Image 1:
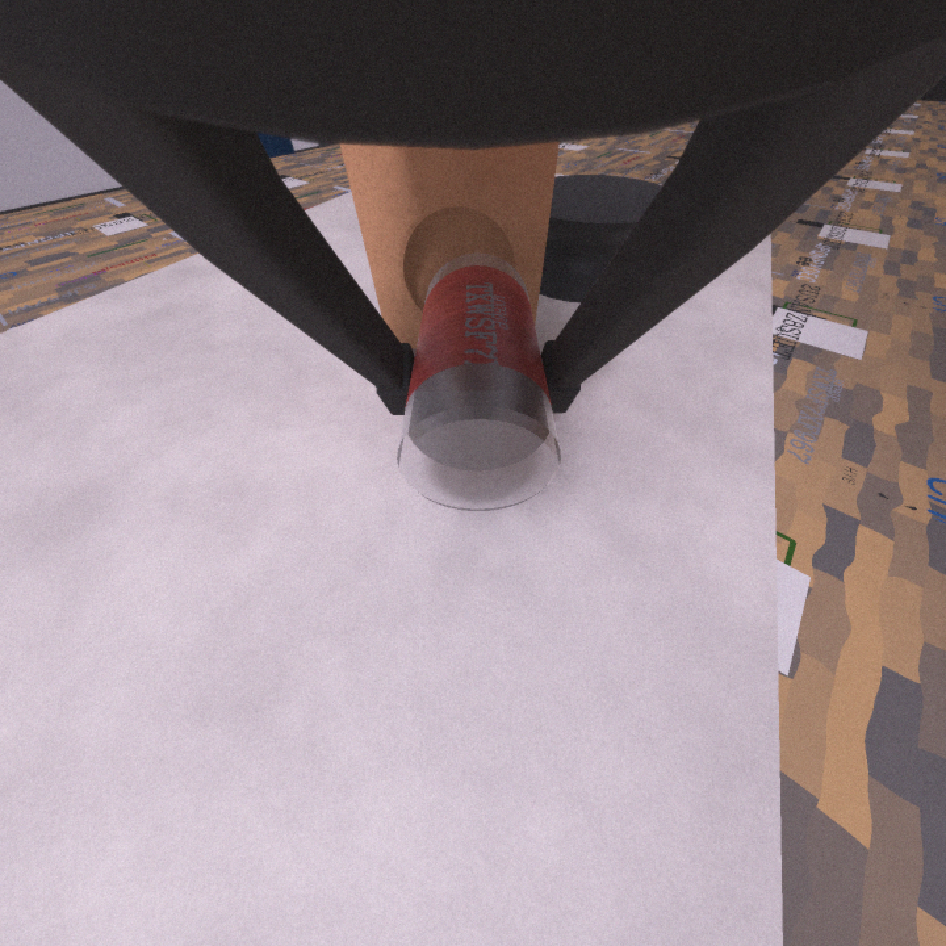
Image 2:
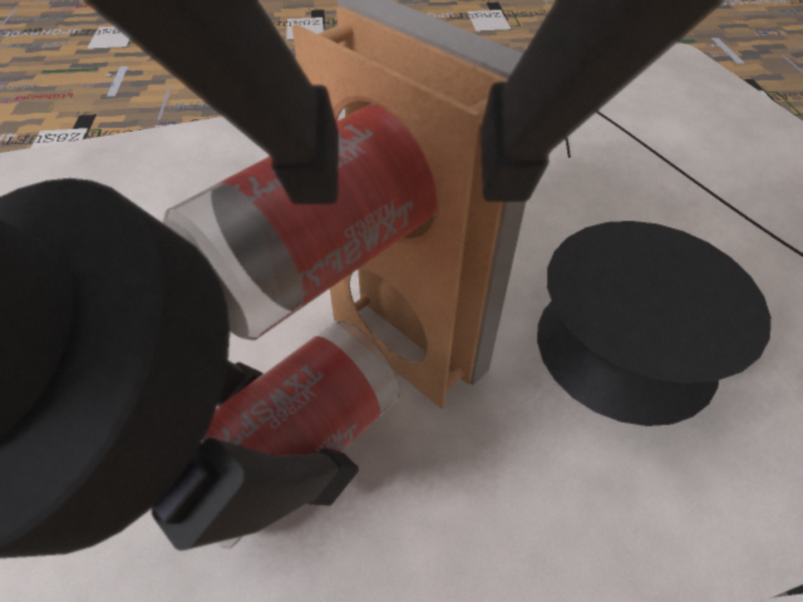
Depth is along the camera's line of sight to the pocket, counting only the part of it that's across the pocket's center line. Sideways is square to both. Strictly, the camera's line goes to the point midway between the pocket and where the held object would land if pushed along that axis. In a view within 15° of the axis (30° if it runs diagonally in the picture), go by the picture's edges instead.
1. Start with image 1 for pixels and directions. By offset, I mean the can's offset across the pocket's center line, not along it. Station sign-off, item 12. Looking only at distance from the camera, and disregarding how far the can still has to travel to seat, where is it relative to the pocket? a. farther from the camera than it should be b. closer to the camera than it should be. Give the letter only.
a

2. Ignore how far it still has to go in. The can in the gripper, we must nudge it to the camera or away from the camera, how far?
To the camera, 5 mm.

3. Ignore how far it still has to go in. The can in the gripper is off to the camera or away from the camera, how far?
Away from the camera, 5 mm.

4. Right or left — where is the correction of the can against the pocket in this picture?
Left

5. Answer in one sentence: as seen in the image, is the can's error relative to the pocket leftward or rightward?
Its error is rightward.
